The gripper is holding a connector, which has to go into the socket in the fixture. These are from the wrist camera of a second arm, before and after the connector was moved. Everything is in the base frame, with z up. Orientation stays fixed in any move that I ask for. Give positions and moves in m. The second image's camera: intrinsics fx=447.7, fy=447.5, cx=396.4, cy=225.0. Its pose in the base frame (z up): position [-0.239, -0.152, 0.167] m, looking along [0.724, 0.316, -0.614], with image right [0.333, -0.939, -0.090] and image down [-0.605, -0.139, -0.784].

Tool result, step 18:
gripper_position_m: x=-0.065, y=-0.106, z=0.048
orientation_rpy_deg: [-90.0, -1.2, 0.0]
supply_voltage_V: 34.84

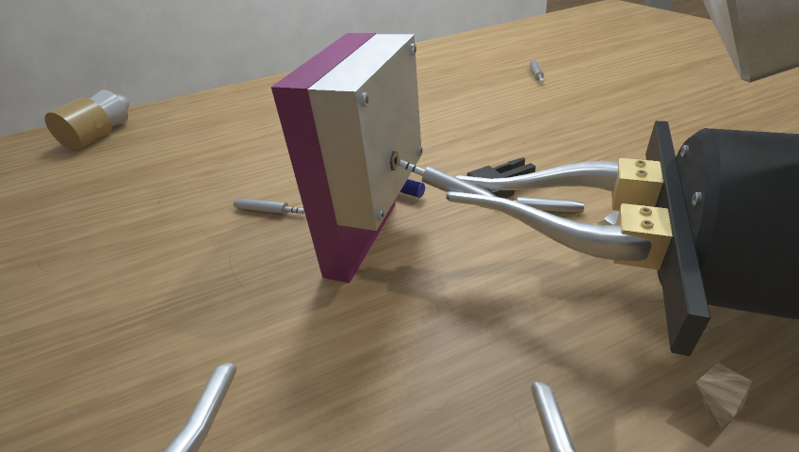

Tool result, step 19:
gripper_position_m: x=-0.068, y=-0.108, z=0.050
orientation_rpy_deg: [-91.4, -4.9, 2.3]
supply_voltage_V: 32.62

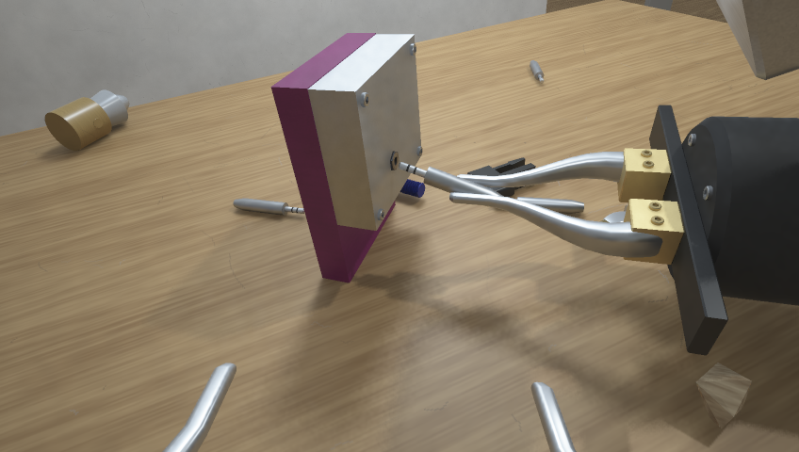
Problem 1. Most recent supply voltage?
32.62 V
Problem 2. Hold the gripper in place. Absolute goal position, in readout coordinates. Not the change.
x=-0.068, y=-0.108, z=0.050
